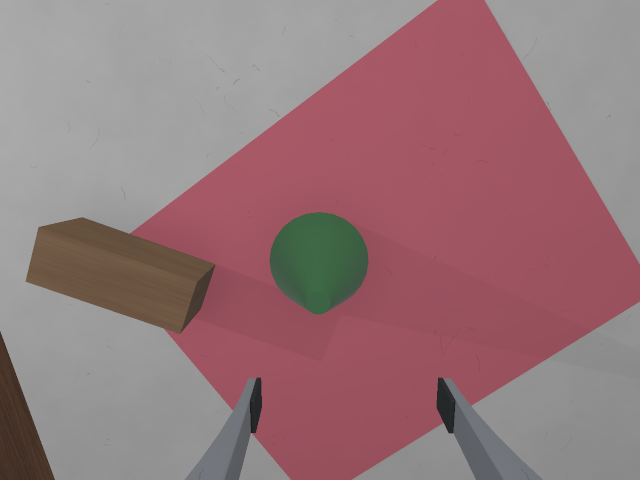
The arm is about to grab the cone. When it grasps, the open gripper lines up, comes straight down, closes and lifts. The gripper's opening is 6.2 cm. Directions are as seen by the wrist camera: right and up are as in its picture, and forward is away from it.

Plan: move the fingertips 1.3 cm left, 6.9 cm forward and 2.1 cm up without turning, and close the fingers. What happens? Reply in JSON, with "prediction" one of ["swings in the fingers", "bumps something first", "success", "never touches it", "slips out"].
{"prediction": "never touches it"}

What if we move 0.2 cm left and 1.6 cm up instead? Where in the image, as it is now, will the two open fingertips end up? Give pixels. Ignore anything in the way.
[257, 347] and [432, 347]

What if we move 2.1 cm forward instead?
[269, 372] and [421, 372]
